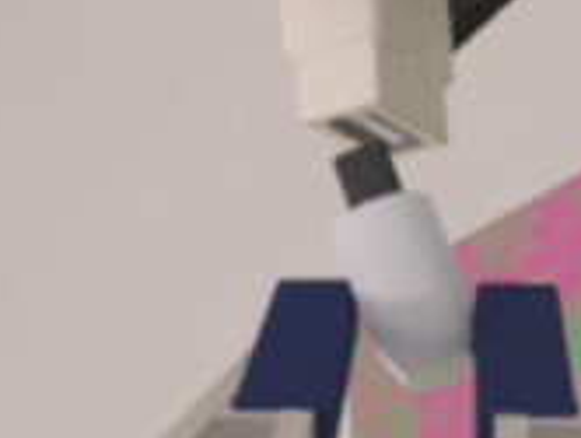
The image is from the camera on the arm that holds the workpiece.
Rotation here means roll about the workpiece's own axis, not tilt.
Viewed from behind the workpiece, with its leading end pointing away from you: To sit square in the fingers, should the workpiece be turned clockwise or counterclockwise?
Clockwise
